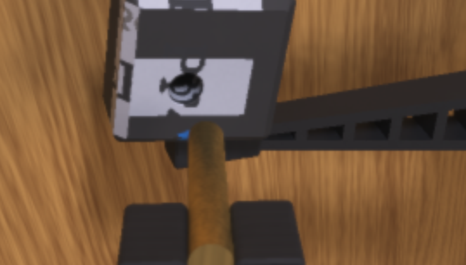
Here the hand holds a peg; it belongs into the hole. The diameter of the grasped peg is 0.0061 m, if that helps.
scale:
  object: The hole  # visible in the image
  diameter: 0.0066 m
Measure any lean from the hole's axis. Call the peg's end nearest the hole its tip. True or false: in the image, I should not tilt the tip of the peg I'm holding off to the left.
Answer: False

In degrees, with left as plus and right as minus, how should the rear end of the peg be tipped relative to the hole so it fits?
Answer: -7.3°

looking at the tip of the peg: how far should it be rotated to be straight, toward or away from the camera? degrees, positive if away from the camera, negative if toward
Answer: -15.8°

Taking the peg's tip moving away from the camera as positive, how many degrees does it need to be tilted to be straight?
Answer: -15.8°

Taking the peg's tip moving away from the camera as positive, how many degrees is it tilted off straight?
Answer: 15.8°
